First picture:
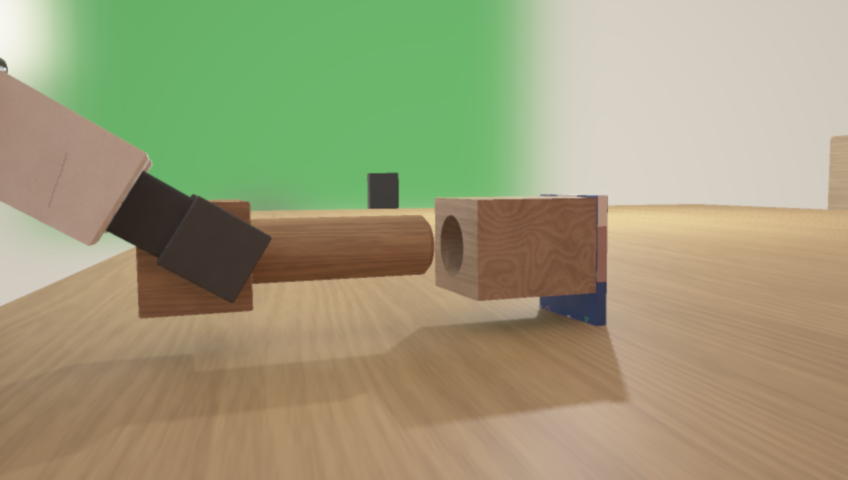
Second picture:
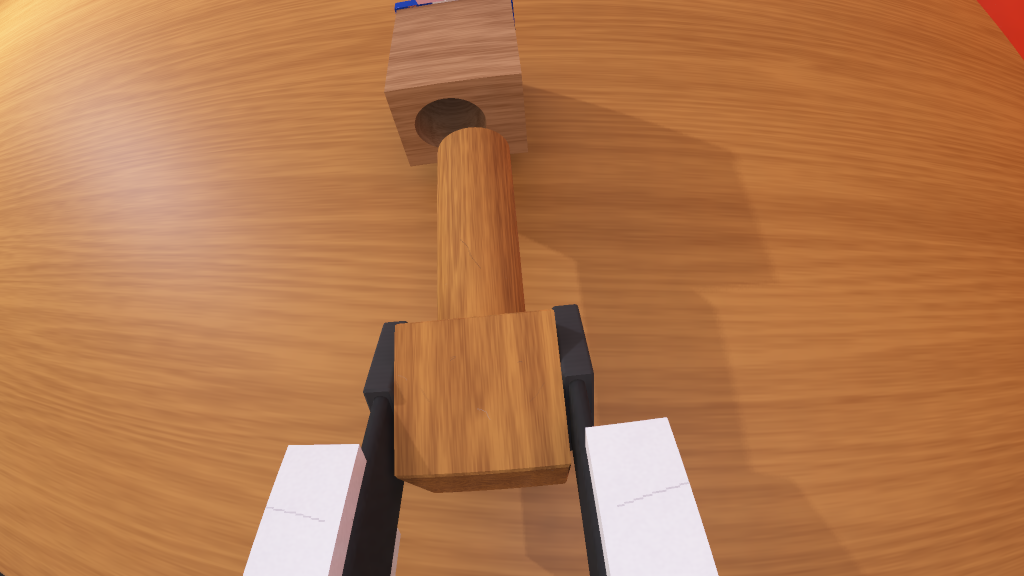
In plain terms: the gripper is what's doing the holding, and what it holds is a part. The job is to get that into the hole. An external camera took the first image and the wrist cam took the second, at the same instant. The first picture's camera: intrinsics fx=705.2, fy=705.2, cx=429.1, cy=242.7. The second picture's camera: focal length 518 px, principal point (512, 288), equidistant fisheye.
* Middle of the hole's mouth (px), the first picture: (451, 245)
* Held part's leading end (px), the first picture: (425, 244)
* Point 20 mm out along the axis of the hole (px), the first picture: (398, 247)
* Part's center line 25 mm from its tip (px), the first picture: (355, 247)
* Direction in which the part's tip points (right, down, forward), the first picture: [0.94, -0.04, 0.35]
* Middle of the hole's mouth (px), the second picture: (450, 124)
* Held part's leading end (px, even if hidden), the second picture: (473, 147)
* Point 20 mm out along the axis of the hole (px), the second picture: (450, 173)
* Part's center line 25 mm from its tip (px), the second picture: (476, 217)
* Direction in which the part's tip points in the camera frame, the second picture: [-0.07, -0.88, 0.46]
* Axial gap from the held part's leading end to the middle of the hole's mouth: 12.3 mm
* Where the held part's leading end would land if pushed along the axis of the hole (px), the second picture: (472, 118)
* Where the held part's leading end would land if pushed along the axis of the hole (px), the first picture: (458, 243)
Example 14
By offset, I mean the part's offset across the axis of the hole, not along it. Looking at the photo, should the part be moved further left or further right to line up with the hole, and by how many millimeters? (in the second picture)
Further left, 6.7 mm
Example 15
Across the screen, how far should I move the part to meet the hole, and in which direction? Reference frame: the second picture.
6.7 mm to the left
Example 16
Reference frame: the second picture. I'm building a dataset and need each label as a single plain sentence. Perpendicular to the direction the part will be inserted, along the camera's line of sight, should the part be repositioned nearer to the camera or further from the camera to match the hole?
It should be repositioned further from the camera.
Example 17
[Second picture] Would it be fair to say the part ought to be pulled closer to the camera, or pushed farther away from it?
pushed
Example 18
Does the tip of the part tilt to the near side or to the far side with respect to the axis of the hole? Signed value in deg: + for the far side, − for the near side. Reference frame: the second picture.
0
